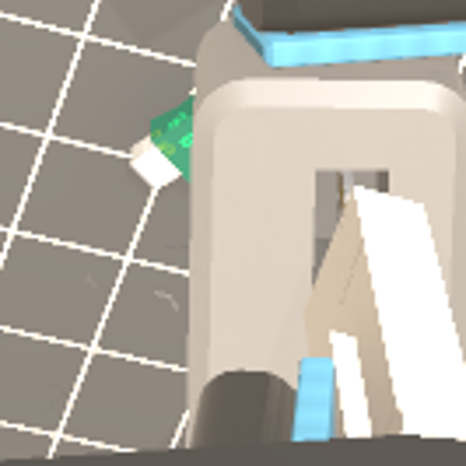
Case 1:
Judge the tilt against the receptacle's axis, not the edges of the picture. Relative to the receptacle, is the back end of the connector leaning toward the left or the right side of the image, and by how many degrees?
Toward the right side, 2 degrees
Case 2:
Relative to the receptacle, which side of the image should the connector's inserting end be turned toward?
Right
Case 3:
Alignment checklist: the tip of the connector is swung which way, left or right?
left
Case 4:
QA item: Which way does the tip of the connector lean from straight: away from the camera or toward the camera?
The tip leans 6° toward the camera.
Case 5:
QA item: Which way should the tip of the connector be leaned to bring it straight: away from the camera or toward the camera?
The tip should be leaned 6° away from the camera.
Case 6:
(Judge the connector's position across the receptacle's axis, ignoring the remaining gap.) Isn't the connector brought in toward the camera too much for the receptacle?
Yes
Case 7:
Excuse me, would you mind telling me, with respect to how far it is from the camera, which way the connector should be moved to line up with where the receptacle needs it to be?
Farther from the camera
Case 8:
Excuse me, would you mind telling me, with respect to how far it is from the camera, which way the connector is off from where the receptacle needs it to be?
Too near the camera
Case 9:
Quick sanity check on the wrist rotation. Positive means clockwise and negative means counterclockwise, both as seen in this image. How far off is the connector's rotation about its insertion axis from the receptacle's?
18°
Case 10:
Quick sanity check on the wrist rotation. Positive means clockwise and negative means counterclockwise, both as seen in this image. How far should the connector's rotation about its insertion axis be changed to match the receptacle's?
-18°
